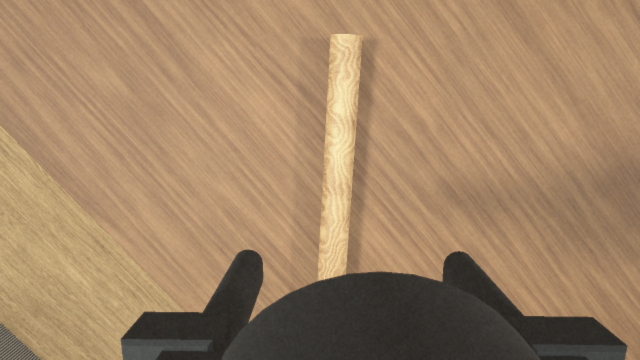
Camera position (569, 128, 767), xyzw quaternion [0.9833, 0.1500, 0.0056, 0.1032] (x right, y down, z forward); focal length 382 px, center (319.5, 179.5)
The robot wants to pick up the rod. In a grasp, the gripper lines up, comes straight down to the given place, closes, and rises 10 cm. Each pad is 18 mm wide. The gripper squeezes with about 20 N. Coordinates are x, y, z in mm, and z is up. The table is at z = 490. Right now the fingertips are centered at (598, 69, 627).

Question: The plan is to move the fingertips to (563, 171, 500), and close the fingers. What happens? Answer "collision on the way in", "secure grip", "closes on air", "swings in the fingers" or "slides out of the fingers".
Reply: secure grip

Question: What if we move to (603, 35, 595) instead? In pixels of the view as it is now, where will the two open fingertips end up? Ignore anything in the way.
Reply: (265, 303) and (407, 305)

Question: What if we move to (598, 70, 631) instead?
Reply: (263, 269) and (445, 271)
